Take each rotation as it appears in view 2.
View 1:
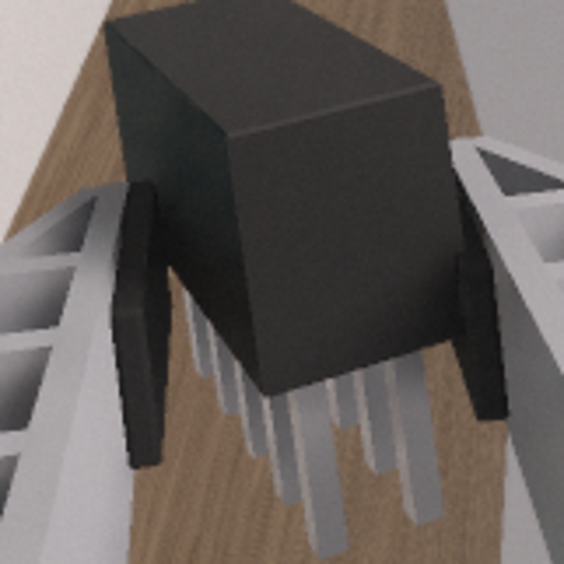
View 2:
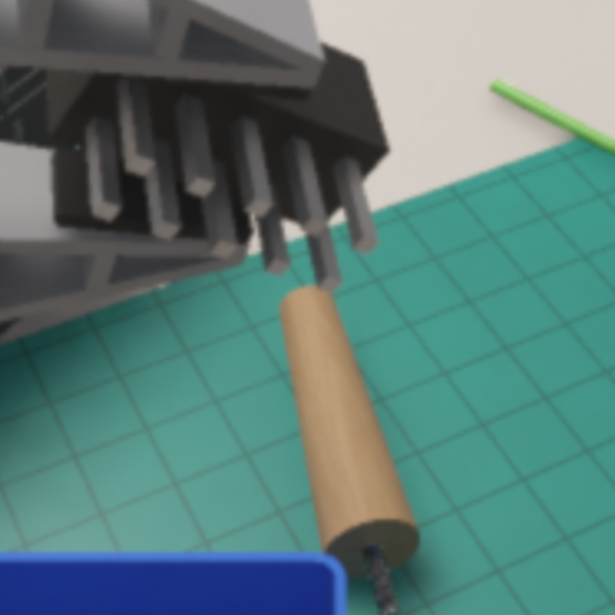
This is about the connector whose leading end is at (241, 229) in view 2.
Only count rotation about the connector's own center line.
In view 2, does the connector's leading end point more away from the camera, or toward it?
toward
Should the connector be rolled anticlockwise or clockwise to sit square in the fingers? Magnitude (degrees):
17° anticlockwise
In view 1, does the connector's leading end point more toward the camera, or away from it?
away
